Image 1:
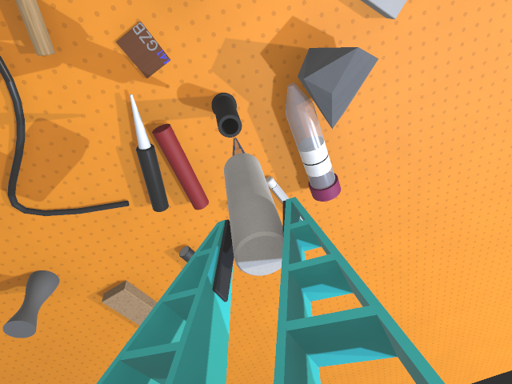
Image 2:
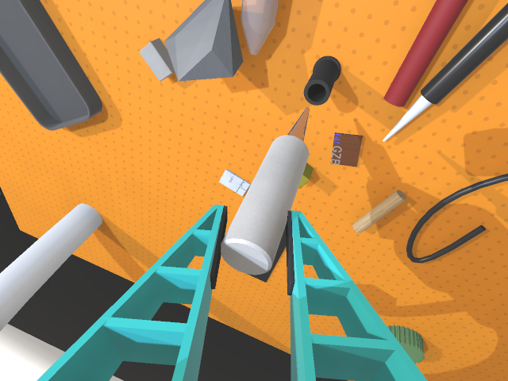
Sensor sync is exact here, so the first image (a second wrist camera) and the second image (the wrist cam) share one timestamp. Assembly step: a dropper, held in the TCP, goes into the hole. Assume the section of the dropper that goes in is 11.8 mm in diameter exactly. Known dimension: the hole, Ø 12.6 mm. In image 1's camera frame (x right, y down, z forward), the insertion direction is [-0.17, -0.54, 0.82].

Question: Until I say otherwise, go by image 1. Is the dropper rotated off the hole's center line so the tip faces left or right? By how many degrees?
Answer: right, 1 degree

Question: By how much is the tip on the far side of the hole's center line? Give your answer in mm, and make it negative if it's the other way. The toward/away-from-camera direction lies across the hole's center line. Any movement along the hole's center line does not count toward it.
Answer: -1

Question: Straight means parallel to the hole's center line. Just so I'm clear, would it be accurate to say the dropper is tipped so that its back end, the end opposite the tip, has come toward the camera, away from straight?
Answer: Yes

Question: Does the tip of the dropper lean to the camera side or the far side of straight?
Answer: It leans to the far side, by 4°.
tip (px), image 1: (235, 139)
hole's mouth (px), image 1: (230, 126)
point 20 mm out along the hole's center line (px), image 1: (233, 137)
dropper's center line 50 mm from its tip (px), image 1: (242, 172)
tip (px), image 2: (307, 108)
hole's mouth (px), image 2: (316, 93)
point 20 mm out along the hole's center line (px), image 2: (311, 104)
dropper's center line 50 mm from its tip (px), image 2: (288, 154)
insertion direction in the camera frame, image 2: [0.32, -0.60, 0.74]
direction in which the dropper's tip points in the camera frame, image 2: [0.32, -0.65, 0.69]
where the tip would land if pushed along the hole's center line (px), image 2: (314, 93)
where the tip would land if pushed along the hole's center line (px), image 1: (231, 125)
